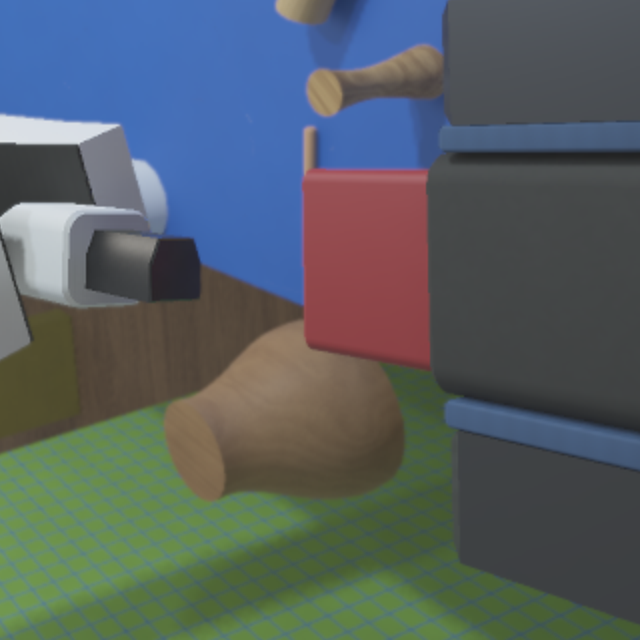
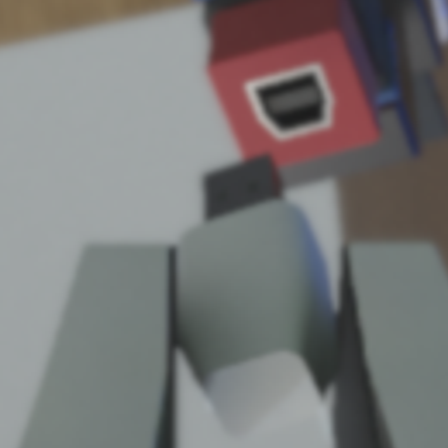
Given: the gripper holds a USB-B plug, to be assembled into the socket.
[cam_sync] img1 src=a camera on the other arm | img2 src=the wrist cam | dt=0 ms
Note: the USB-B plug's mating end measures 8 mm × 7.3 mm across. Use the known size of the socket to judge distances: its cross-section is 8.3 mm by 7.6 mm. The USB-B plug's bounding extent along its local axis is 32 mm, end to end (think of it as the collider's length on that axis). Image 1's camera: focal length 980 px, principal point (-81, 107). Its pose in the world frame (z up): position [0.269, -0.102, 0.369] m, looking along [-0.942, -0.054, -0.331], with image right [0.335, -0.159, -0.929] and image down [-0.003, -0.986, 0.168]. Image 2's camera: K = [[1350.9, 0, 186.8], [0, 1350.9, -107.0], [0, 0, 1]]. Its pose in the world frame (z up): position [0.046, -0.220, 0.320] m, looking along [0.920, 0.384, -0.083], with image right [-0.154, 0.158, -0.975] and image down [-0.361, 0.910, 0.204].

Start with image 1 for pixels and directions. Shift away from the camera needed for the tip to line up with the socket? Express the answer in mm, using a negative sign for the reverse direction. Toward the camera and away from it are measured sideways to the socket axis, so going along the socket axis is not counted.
3.6

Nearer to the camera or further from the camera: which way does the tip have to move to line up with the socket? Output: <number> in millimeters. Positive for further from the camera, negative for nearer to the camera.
3.6

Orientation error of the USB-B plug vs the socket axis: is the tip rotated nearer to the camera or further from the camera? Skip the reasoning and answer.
Nearer

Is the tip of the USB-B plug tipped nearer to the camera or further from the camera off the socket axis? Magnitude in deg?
Nearer, 5°

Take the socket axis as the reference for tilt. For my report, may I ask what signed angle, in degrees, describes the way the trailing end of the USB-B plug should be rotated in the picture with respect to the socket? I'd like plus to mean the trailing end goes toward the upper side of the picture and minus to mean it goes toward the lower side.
-2°

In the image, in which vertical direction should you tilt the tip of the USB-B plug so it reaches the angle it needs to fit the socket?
Up

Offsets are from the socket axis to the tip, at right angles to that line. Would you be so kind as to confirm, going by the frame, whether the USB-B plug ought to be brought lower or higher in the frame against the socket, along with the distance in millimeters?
Higher, 3.6 mm
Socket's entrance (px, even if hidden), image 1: (356, 255)
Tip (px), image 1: (176, 269)
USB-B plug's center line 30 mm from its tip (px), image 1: (28, 244)
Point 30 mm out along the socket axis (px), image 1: (138, 235)
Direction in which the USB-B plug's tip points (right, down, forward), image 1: [0.48, -0.03, -0.88]
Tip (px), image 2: (247, 186)
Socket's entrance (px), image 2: (293, 103)
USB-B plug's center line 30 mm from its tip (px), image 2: (261, 381)
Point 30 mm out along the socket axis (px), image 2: (289, 258)
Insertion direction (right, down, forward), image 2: [0.08, -0.40, 0.91]
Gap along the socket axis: 20.1 mm
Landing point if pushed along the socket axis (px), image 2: (254, 90)
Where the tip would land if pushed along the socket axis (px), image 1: (332, 289)
